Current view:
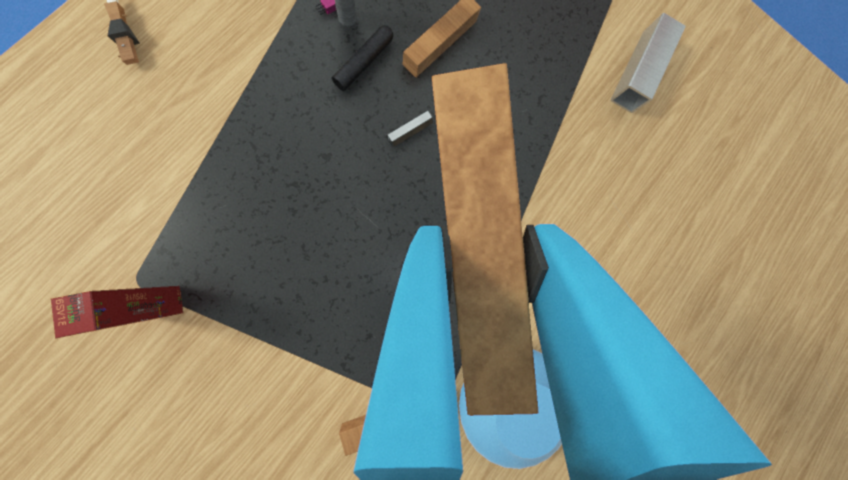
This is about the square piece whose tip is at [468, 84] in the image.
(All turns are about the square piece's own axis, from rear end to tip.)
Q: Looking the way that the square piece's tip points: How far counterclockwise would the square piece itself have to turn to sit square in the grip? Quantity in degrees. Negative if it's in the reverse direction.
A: -7
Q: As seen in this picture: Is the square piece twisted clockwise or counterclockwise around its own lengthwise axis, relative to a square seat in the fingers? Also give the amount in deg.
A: 7 degrees counterclockwise
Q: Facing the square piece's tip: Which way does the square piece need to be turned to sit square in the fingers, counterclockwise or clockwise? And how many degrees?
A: 7 degrees counterclockwise
